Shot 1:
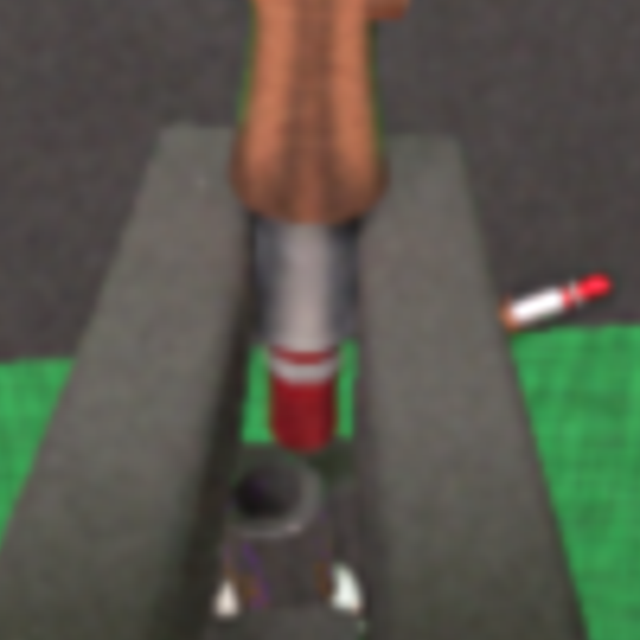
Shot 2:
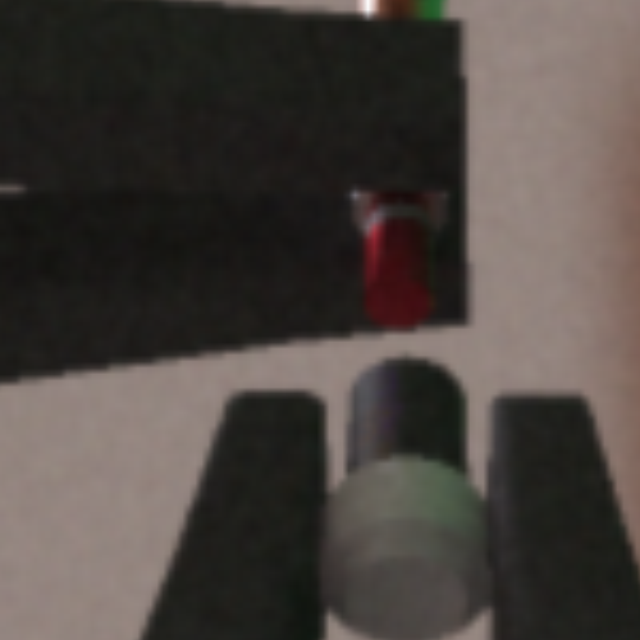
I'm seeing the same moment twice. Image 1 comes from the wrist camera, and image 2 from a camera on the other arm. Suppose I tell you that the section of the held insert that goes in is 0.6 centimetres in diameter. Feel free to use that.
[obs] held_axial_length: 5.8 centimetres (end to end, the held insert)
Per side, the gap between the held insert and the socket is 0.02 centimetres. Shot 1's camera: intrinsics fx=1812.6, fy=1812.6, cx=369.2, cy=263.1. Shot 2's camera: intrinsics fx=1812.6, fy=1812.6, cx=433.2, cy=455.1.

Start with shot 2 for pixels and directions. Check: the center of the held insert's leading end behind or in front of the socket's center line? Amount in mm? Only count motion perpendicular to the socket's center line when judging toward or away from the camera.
In front, 4 mm
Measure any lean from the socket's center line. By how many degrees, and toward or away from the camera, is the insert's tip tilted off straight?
7 degrees, away from the camera.
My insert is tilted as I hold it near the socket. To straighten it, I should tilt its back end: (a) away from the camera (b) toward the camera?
a
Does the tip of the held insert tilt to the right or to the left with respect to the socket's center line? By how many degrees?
0°
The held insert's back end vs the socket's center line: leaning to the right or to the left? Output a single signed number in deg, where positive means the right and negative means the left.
0
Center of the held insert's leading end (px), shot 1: (302, 426)
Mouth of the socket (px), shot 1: (267, 491)
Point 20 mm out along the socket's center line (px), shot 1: (237, 321)
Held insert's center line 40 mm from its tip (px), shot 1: (313, 17)
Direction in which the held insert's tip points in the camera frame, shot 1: [-0.04, 0.76, 0.65]
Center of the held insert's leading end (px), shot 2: (399, 304)
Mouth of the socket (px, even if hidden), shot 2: (407, 401)
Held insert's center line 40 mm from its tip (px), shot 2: (401, 40)
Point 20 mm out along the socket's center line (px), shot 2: (408, 269)
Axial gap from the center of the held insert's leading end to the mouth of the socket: 8 mm
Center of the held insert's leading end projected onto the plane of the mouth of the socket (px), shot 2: (398, 362)
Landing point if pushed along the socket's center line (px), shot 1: (313, 495)
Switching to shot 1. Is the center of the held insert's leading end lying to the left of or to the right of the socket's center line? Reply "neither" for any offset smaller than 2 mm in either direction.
Right
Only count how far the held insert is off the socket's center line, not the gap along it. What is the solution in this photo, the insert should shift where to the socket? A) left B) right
A
